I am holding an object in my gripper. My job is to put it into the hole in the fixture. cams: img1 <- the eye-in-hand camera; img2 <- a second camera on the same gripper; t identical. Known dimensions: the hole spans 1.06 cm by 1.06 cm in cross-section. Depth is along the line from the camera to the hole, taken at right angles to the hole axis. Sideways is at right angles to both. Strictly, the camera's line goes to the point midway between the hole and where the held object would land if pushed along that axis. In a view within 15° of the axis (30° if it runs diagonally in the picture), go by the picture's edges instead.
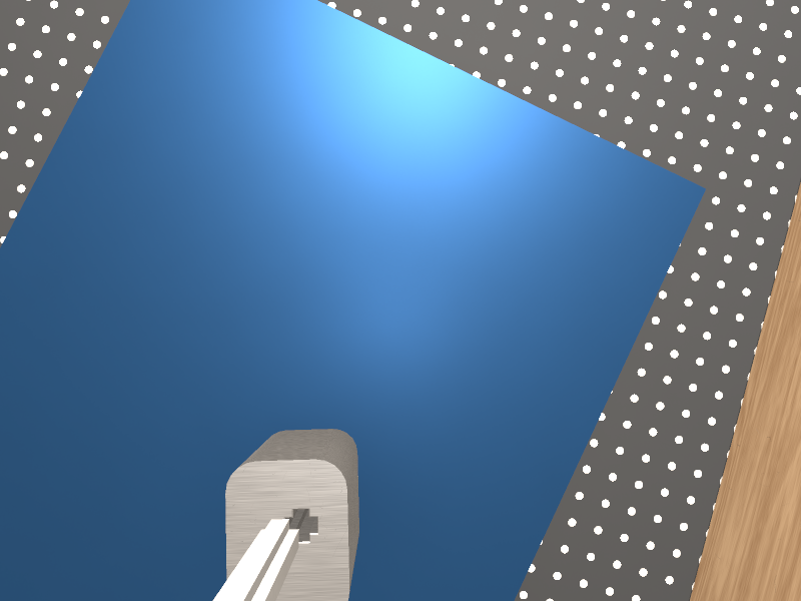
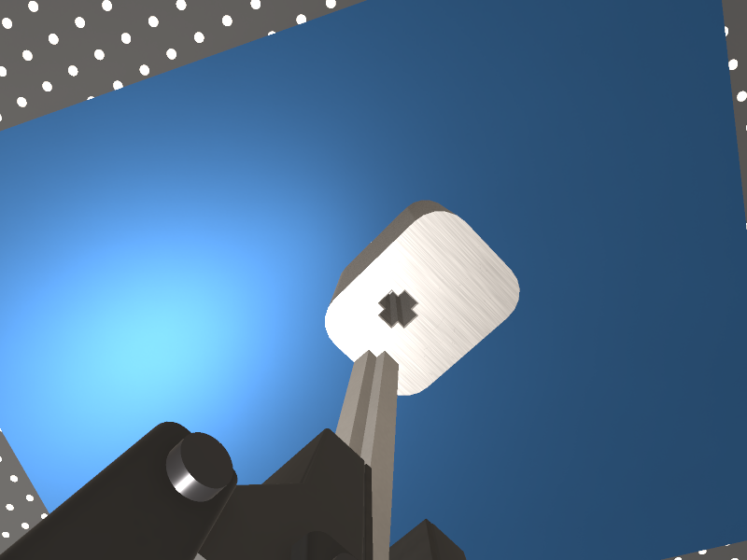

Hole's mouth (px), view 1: x=301, y=525
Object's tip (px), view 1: x=280, y=538
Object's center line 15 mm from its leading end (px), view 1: x=266, y=563
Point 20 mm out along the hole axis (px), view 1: x=287, y=556
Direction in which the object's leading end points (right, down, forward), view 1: [-0.03, 0.10, 0.99]
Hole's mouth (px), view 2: x=398, y=309
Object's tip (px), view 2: x=376, y=370
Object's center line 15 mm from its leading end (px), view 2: x=371, y=403
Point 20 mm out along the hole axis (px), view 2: x=400, y=333
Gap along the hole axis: 0.0283 m
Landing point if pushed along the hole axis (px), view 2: x=377, y=328
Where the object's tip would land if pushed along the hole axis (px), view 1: x=300, y=499
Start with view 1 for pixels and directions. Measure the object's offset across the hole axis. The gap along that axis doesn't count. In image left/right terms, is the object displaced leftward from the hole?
Yes
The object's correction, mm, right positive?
4.0 mm
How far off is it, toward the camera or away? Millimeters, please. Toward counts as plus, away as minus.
+7.7 mm
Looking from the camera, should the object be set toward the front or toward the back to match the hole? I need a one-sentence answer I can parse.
It should be set toward the back.
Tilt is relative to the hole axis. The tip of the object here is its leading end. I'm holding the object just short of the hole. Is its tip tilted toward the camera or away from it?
Away from the camera.
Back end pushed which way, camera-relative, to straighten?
Away from the camera.
